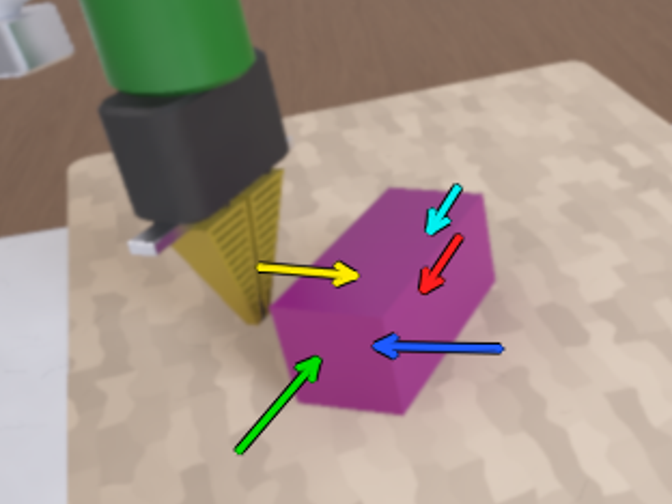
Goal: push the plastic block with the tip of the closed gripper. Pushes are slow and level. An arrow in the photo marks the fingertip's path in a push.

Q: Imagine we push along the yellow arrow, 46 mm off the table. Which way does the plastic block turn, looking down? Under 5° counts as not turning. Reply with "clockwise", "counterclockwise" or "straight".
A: counterclockwise
